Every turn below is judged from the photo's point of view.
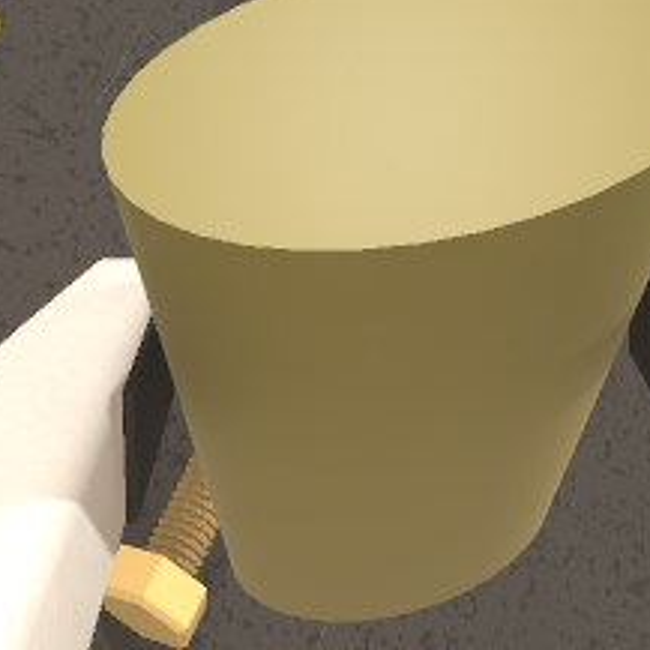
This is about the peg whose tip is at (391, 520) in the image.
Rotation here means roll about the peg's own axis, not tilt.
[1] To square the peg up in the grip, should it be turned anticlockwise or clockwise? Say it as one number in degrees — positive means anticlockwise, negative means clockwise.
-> -13
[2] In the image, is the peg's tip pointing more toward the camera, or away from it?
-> Away
